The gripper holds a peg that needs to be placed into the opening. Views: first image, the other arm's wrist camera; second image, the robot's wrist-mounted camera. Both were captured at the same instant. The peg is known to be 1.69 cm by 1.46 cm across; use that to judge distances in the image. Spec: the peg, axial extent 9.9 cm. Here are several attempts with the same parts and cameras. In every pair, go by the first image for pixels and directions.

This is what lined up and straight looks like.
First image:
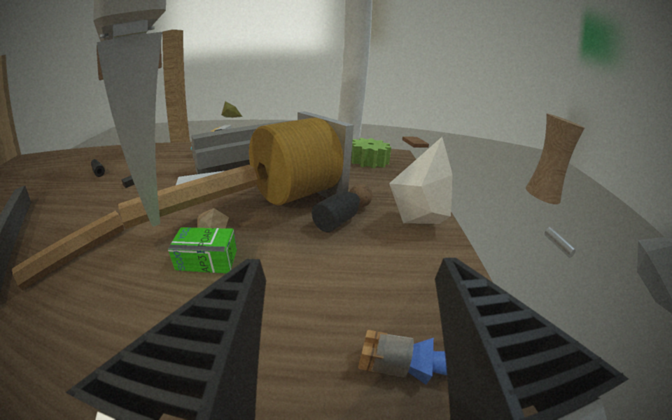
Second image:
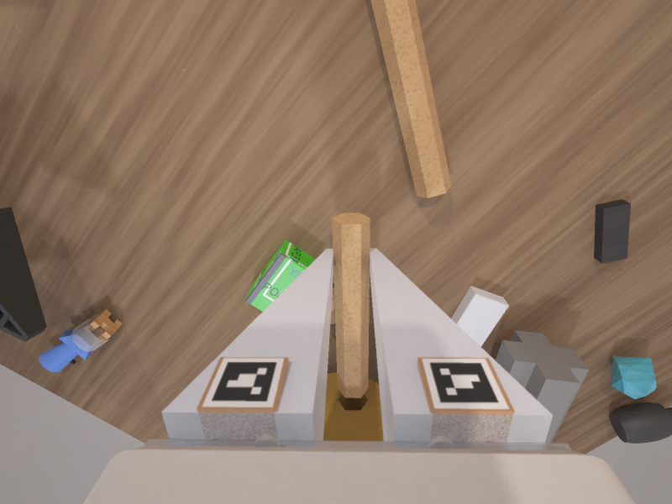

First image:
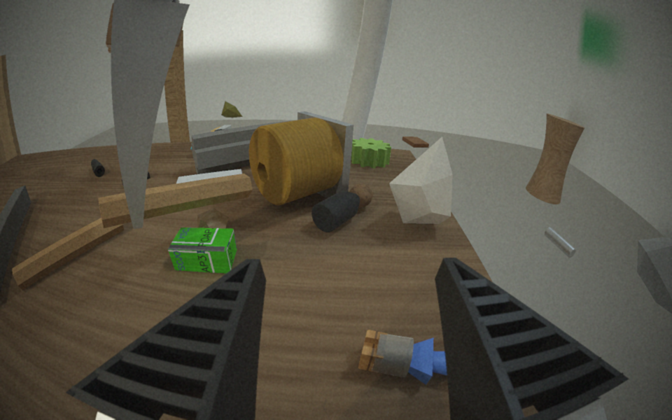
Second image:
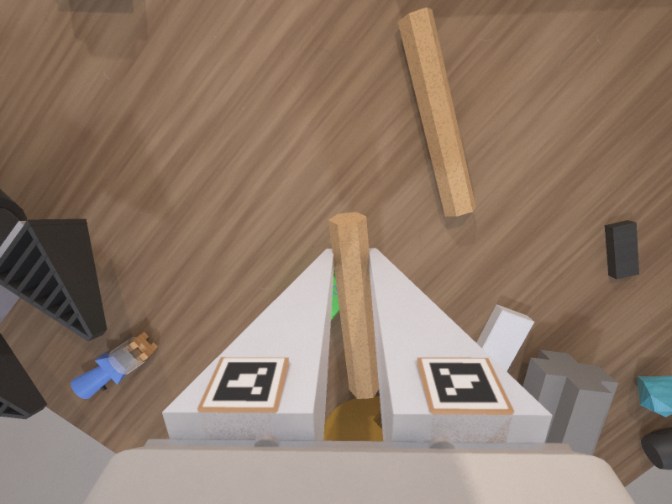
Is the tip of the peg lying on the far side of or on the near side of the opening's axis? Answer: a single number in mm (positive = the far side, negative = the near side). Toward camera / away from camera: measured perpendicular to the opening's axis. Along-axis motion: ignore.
-11.9
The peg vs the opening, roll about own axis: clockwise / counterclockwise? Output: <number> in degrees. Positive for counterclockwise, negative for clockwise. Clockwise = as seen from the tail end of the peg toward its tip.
-1
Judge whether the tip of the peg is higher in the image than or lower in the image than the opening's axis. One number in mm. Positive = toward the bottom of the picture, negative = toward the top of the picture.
5.6
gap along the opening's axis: 20.4 mm

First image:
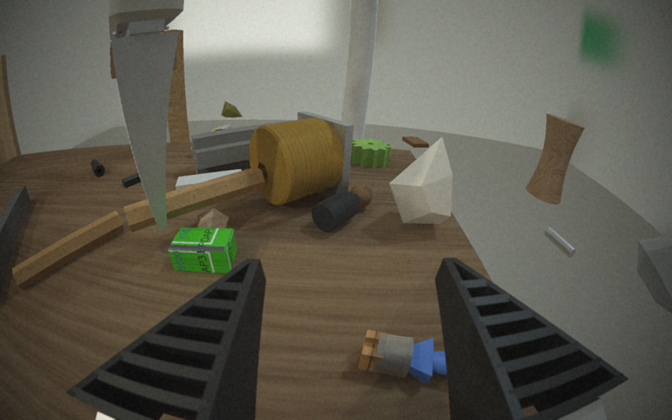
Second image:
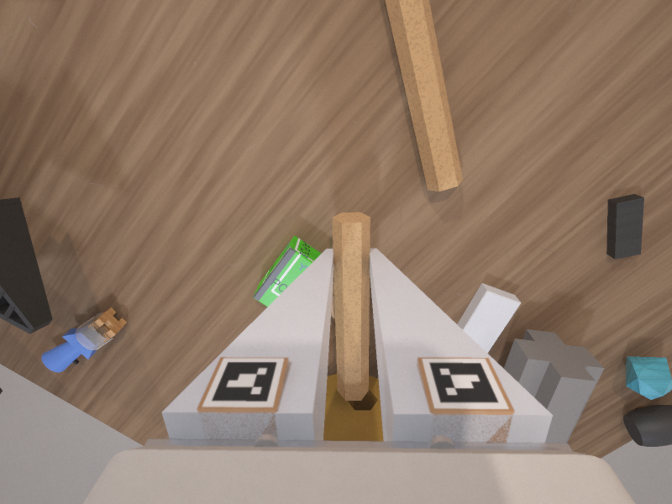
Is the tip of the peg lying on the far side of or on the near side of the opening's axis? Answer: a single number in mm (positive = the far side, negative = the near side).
-4.1
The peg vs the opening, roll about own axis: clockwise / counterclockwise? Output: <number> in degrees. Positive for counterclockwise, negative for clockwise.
1
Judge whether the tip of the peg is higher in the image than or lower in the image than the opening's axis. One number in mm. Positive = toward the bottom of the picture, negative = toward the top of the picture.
3.1
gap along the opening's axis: 5.4 mm

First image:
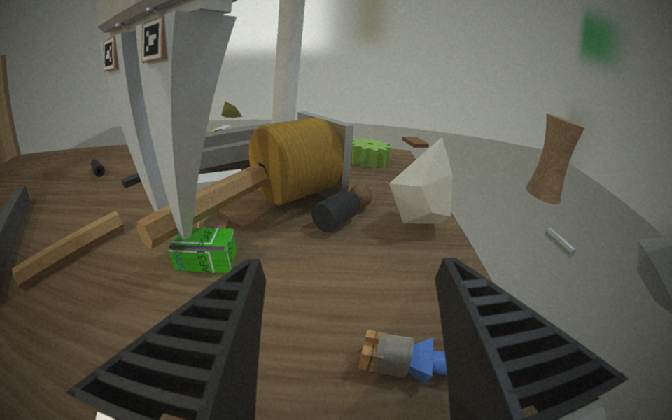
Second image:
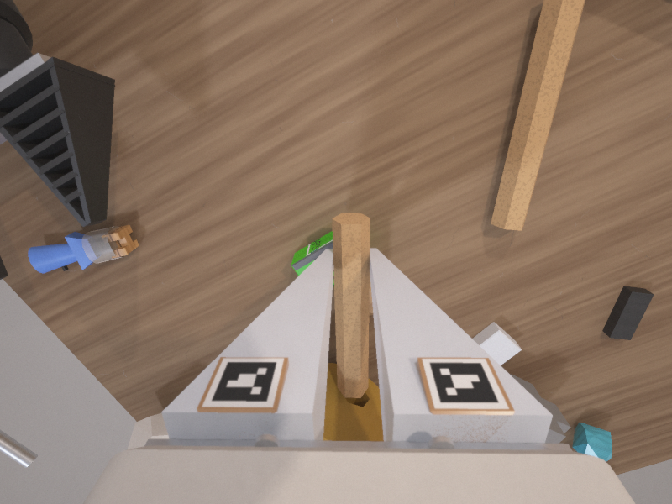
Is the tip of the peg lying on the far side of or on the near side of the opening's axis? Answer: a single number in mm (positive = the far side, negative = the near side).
-3.0
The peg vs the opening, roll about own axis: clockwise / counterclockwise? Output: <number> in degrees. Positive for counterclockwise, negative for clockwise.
0
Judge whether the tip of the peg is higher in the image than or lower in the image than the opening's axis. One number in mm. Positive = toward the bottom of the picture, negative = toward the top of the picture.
1.1
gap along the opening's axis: 4.4 mm

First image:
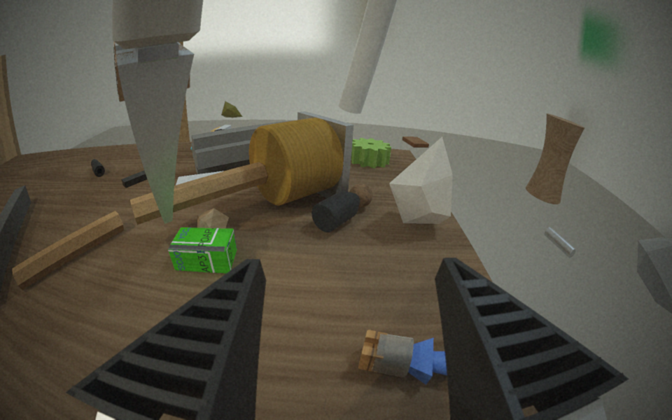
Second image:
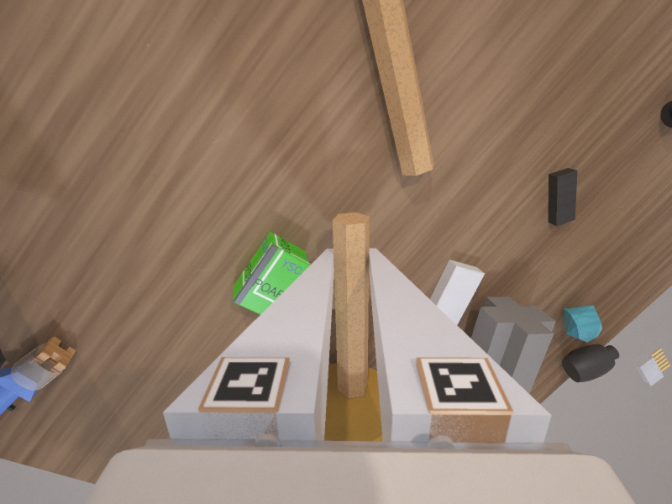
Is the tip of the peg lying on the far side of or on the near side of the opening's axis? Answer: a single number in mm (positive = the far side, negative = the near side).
-0.1
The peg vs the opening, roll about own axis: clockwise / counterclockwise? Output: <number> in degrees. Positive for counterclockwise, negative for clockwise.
0
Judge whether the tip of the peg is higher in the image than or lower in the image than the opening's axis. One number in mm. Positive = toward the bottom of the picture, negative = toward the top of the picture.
-0.1
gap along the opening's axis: 0.2 mm

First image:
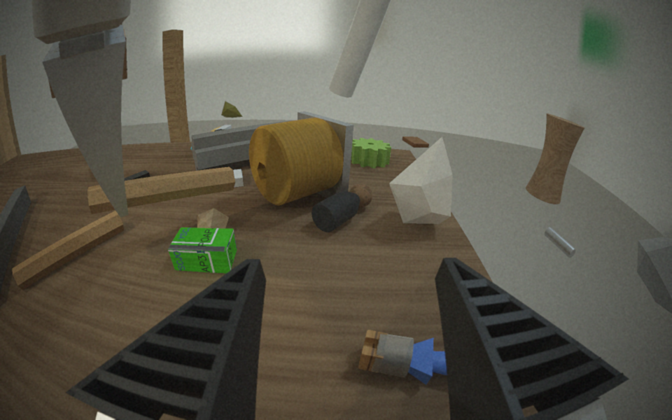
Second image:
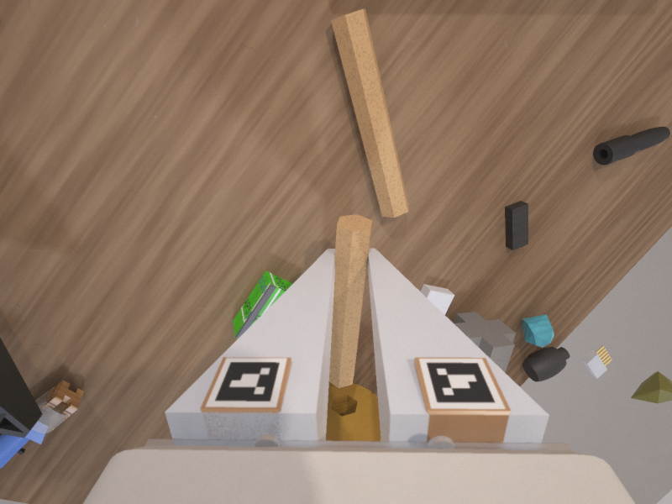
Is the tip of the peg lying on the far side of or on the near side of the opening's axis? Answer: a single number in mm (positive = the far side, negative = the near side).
-4.3
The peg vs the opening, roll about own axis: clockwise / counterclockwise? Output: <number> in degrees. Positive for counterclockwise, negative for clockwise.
2
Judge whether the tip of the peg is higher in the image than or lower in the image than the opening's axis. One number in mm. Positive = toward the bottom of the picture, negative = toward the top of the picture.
-2.0
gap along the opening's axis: 27.1 mm
